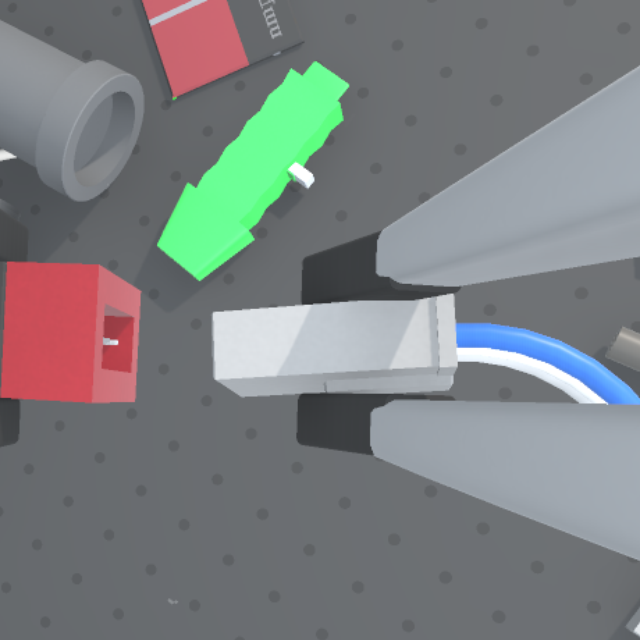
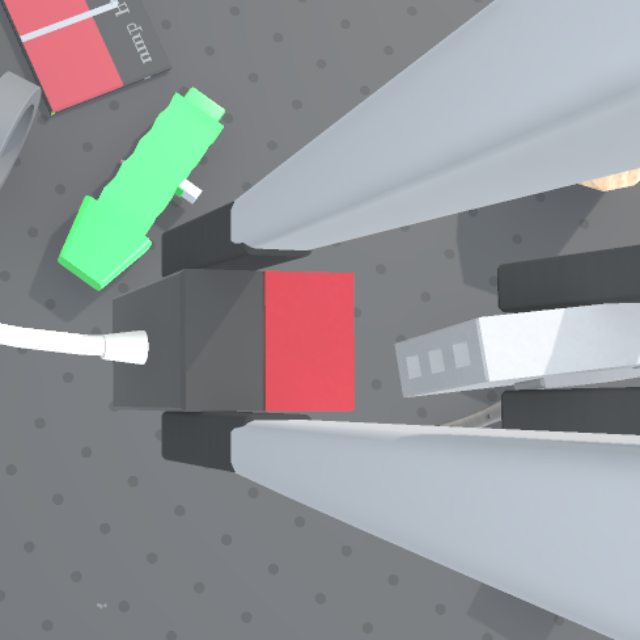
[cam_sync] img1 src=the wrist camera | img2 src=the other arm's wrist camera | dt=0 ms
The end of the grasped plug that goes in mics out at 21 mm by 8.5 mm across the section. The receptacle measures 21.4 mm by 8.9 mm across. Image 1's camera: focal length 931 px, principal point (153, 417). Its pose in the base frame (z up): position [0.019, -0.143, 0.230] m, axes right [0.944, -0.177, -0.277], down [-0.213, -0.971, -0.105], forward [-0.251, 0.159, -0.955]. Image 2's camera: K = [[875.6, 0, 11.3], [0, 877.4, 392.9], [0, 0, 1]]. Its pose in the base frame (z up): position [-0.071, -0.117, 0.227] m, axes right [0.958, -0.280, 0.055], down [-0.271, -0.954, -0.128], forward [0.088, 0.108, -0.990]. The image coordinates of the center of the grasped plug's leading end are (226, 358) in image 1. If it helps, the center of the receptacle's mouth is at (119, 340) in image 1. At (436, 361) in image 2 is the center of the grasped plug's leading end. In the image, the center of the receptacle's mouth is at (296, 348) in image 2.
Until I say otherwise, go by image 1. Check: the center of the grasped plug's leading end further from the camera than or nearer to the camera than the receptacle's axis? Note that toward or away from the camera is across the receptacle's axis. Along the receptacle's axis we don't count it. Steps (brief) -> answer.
Image 1: leading end at (226, 358), receptacle at (119, 340)
Image 2: leading end at (436, 361), receptacle at (296, 348)
Let g be the gap along the axis, d the offset away from image 1's camera, and s the offset downward in image 1
s ≈ 1.7 mm
In image 1 it looks 14.6 mm out along the axis: 0.98 g + 0.2 d = 14.6
In image 2 it looks 19.0 mm out along the axis: 0.88 g - 0.47 d + 0.01 s = 19.0
Solving: g = 16.7 mm, d = -9.0 mm
Final answer: Nearer
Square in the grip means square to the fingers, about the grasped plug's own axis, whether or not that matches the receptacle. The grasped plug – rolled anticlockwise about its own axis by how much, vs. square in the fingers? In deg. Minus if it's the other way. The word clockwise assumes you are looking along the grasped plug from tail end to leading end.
-5
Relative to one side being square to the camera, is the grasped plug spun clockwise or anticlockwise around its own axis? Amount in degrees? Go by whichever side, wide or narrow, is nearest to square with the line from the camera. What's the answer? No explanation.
Clockwise, 9°
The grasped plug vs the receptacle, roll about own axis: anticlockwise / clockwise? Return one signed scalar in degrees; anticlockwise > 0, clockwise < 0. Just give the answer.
-6
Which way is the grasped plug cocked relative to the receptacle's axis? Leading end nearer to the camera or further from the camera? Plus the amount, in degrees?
Further, 4°
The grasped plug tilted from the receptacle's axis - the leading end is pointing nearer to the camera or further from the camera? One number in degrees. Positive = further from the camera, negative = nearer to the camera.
4
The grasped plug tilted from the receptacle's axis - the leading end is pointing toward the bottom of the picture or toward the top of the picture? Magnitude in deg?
Down, 6°
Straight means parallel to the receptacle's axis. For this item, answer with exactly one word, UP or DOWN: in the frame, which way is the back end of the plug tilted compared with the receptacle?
UP
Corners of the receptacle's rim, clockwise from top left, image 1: (104, 303), (134, 316), (131, 372), (101, 368)
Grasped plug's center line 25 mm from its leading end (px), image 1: (417, 345)
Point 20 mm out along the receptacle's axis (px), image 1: (254, 346)
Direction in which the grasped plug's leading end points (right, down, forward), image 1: [-0.97, 0.05, 0.24]
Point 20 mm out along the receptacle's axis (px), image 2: (417, 349)
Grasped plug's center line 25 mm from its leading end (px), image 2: (598, 342)
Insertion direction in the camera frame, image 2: [-0.98, 0.00, -0.18]
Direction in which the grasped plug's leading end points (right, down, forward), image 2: [-0.99, 0.11, -0.10]
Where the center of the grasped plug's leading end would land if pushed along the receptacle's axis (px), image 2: (328, 360)
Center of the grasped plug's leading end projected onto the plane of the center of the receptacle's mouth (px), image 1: (105, 352)
